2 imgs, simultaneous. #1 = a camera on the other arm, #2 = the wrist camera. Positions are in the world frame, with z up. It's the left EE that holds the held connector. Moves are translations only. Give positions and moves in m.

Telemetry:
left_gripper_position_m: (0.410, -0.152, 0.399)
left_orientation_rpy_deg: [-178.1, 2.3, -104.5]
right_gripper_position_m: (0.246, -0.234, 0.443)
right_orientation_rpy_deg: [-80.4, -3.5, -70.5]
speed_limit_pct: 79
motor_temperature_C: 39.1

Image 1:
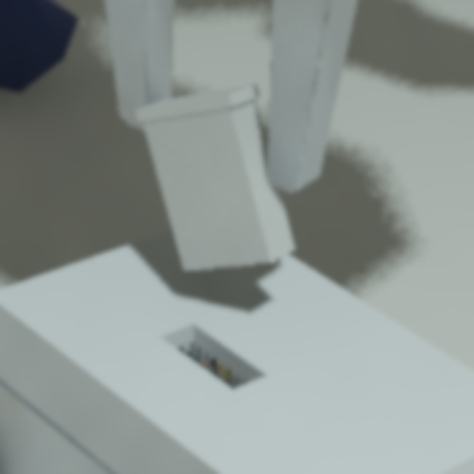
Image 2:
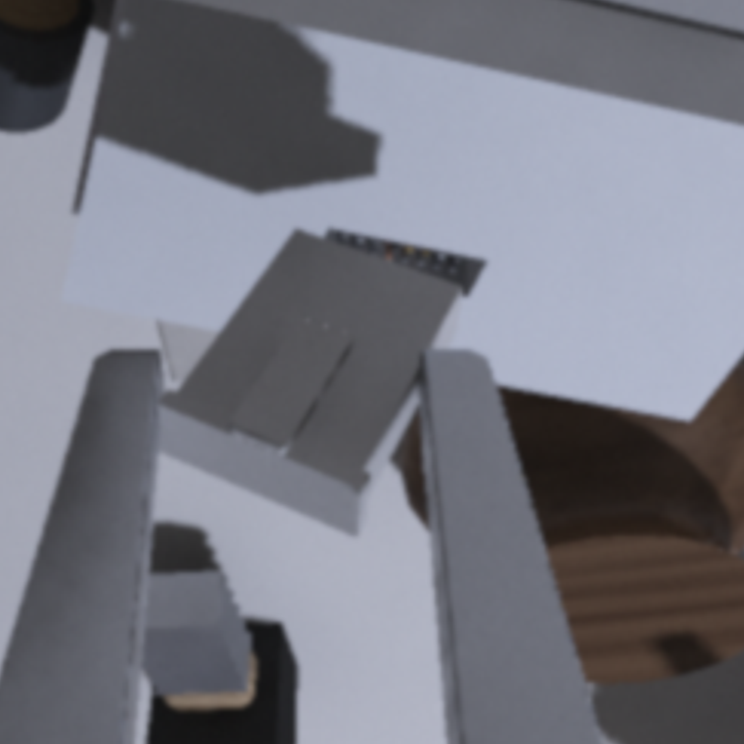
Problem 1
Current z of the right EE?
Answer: 0.443 m

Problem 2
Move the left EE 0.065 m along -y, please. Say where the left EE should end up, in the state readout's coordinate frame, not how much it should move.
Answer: (0.410, -0.217, 0.399)

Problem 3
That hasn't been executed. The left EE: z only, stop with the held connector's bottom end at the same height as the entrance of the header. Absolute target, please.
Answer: (0.410, -0.152, 0.387)

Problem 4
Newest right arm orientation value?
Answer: [-80.4, -3.5, -70.5]
